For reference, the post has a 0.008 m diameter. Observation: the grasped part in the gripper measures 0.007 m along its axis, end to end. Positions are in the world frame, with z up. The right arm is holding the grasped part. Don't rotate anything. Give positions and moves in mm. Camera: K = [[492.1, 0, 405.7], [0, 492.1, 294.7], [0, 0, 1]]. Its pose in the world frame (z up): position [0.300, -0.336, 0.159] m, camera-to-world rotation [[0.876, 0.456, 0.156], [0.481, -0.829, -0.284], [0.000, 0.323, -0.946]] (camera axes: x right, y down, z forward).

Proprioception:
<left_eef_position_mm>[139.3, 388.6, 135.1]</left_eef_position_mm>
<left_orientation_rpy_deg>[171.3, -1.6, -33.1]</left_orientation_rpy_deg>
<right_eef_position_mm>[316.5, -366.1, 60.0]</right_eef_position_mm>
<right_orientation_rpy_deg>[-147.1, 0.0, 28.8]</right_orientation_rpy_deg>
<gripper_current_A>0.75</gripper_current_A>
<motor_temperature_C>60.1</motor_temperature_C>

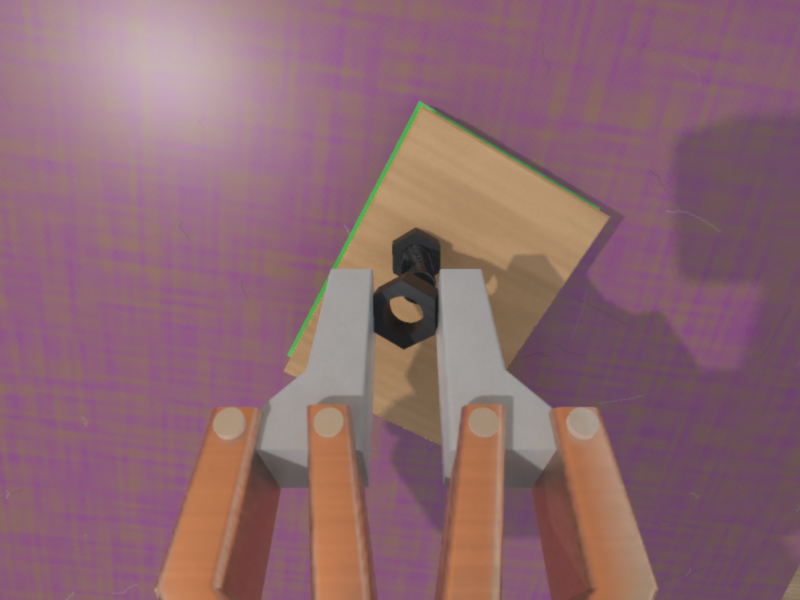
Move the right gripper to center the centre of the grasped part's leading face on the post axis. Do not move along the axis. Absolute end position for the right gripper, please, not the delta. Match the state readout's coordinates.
[317.3, -363.2, 60.0]

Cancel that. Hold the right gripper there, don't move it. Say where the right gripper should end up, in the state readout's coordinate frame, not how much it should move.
[316.5, -366.1, 60.0]
